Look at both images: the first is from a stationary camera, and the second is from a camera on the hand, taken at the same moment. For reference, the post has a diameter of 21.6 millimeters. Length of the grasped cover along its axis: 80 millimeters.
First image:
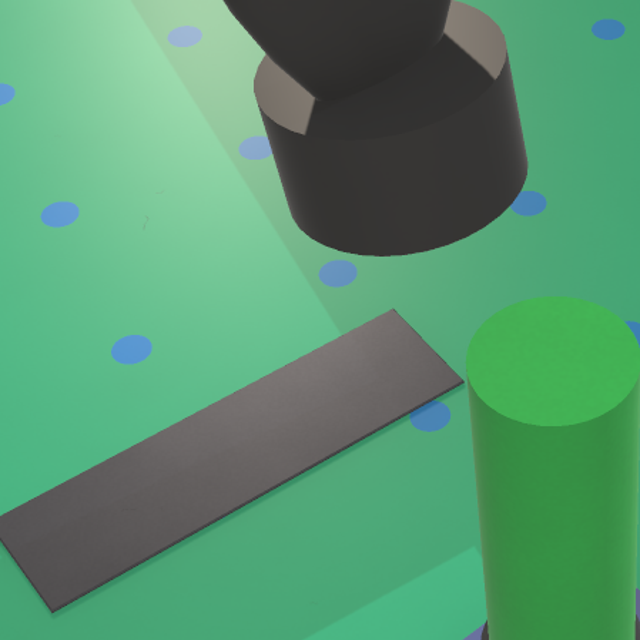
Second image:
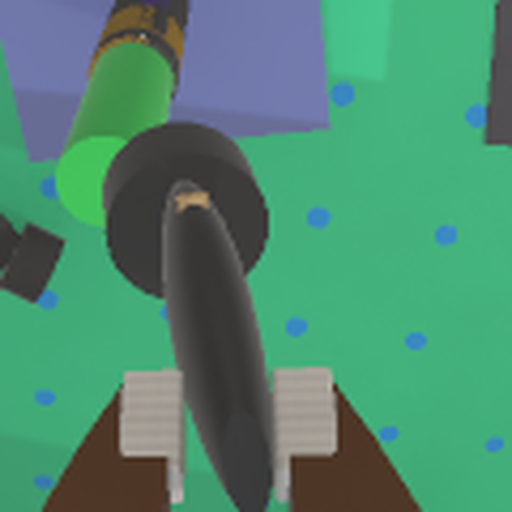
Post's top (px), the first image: x=553, y=359
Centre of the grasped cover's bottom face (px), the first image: x=408, y=180
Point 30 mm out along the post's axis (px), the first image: x=548, y=178
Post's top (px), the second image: x=105, y=182
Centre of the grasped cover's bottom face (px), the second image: x=178, y=192
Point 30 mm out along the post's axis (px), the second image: x=88, y=254
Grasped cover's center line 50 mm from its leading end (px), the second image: x=214, y=334
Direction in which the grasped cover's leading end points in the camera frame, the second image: [-0.13, -0.57, 0.81]
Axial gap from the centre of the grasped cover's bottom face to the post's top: 21.9 mm
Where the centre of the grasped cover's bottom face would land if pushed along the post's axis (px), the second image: x=183, y=145
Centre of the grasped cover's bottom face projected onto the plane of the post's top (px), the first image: x=422, y=310
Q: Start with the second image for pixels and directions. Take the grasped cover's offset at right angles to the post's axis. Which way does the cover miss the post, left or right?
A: right
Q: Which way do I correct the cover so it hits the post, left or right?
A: left
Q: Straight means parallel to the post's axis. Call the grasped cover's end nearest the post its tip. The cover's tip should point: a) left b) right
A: b
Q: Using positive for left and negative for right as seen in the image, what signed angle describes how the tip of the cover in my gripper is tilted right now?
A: 8°
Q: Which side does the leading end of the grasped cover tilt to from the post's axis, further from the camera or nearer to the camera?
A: Further
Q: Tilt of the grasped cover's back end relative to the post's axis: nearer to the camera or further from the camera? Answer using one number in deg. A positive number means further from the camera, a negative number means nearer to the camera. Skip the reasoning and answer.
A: -4
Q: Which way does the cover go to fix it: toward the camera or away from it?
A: Away from the camera, 11.7 mm.
